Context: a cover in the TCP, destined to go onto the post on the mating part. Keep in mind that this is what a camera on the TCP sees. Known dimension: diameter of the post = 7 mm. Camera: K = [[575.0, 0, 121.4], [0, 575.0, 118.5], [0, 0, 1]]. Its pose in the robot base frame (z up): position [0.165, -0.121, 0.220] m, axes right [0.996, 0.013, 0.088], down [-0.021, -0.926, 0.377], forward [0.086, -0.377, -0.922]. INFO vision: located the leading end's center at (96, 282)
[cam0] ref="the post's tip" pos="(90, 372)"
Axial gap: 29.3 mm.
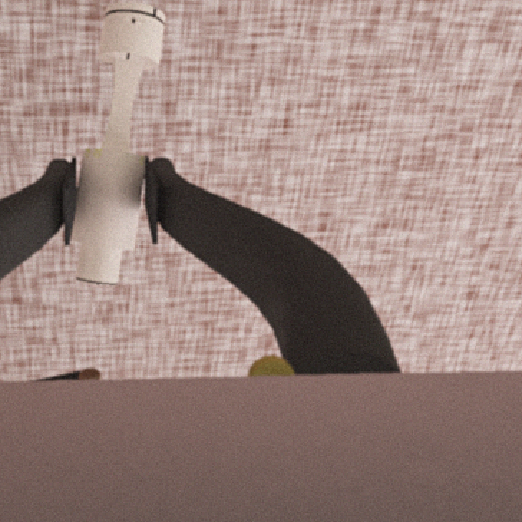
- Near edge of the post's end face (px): (90, 377)
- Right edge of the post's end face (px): (98, 372)
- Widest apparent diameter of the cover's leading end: 42 px
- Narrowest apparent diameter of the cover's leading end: 5 px
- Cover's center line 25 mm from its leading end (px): (108, 200)
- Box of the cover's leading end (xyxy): [75, 278, 117, 286]
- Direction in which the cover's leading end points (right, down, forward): [-0.14, 0.98, -0.17]
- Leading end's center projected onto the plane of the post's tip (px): (97, 371)
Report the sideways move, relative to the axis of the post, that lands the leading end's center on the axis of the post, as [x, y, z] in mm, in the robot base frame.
[-2.5, 0.1, 0.5]
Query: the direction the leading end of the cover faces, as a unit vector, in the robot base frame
[-0.18, -0.84, 0.51]
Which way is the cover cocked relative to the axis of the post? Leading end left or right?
Left
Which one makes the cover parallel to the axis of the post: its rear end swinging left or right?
Left
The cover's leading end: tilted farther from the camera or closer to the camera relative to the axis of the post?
Closer
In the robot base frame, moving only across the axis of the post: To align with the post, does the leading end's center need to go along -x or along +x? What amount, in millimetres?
2.5 mm -x
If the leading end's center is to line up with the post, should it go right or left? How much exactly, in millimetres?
2.5 mm left
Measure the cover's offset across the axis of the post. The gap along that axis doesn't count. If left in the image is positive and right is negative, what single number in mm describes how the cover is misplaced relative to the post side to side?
-2.5 mm
